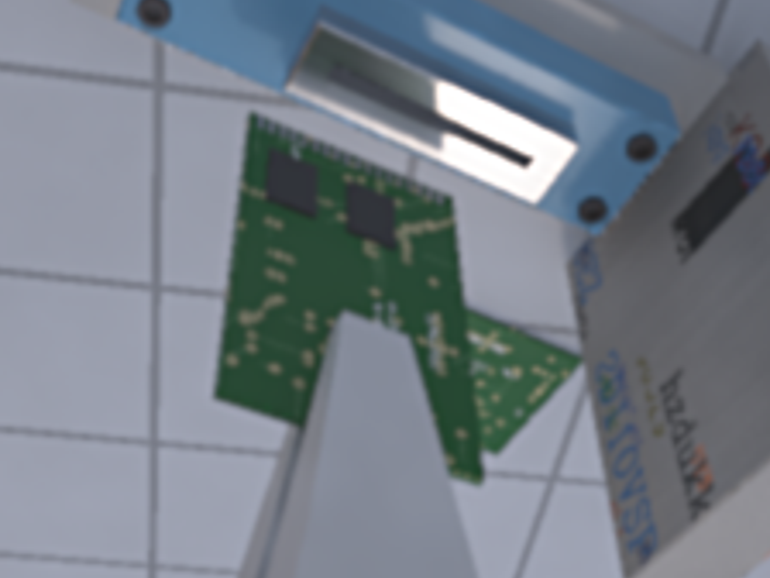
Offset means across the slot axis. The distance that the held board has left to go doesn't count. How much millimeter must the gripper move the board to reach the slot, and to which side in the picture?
14.2 mm to the right
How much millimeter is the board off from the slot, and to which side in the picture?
14.2 mm to the left
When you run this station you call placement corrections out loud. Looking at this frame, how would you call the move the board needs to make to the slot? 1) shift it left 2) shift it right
2
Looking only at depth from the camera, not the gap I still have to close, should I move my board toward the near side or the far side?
Toward the near side.
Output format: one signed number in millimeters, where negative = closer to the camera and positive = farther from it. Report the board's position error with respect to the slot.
2.1
